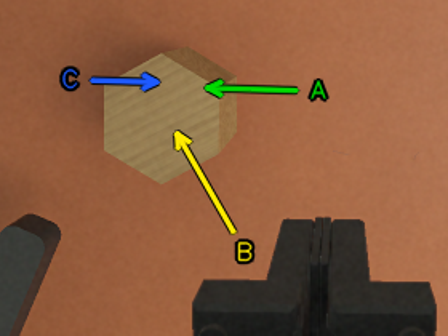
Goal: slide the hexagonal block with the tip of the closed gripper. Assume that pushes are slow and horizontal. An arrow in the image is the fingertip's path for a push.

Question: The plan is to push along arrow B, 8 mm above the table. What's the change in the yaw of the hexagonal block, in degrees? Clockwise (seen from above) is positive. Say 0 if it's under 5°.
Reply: 29
